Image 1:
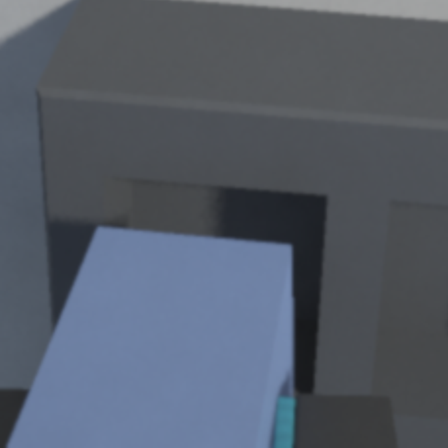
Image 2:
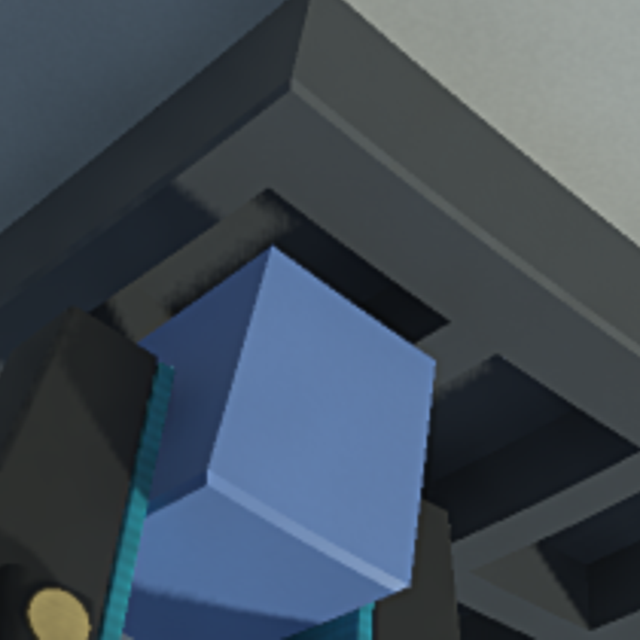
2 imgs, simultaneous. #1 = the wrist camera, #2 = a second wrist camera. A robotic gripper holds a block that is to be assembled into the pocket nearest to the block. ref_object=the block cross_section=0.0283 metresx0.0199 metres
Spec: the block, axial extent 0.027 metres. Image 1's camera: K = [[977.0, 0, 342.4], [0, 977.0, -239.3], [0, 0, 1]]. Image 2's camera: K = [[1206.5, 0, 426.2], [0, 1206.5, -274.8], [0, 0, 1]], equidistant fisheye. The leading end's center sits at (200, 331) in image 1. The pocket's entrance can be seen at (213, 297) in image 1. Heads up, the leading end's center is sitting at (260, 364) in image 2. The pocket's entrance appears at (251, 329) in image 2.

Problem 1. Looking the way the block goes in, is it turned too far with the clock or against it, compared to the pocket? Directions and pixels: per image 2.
Against it
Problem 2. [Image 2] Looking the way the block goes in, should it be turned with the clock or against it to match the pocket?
With it
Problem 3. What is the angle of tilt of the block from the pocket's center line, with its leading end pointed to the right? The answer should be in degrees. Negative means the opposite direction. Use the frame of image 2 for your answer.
+3
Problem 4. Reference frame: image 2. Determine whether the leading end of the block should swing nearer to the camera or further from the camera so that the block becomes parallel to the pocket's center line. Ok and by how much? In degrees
1° nearer
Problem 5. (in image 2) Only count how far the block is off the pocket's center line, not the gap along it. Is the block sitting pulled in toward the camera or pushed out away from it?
Pulled in toward the camera, 2.7 mm.
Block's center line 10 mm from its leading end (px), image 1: (176, 424)
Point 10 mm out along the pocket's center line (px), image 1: (196, 380)
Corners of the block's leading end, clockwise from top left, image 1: (107, 227), (285, 244), (286, 427), (124, 408)
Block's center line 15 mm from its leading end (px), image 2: (228, 482)
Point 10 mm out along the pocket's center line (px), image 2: (236, 402)
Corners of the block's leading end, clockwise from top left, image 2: (108, 366), (274, 248), (425, 355), (249, 459)
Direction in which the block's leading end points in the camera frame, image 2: [0.08, -0.30, 0.95]
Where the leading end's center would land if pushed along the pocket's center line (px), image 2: (270, 315)
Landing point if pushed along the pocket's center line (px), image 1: (211, 277)
